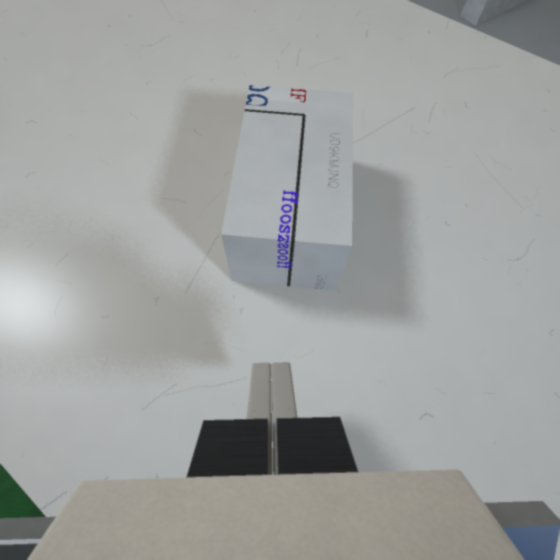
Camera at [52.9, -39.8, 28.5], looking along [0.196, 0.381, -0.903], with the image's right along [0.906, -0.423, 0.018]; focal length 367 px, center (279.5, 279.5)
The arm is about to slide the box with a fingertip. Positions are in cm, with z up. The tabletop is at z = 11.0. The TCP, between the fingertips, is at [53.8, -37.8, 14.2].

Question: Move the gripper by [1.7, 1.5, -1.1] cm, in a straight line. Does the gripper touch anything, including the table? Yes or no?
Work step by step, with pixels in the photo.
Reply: Path of the gripper's tip: [271, 389] to [291, 343]
Height above the table: 3.2 cm to 2.1 cm
Nothing is in the way.
Answer: No

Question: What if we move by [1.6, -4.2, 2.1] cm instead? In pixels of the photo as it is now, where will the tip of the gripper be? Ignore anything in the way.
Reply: [380, 488]

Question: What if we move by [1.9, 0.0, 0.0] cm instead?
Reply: [316, 367]

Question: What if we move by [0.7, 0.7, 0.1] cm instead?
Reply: [279, 363]

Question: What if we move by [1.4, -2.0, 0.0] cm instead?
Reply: [329, 422]
